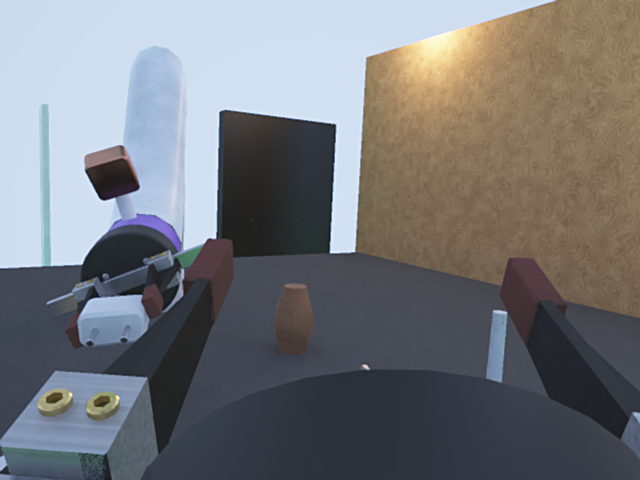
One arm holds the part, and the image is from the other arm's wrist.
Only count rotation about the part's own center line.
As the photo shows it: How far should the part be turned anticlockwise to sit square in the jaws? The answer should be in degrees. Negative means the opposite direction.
18
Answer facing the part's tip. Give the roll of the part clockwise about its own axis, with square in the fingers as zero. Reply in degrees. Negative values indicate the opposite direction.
18
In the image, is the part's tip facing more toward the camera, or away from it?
toward
